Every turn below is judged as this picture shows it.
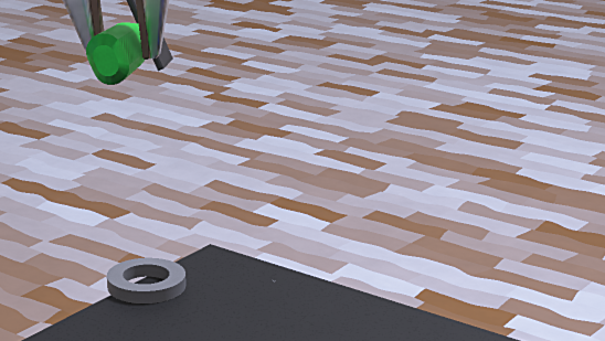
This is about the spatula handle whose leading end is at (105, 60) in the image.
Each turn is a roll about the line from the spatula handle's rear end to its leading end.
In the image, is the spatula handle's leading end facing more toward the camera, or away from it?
Toward
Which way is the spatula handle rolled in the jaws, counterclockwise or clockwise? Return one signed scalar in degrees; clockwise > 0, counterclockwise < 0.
-17
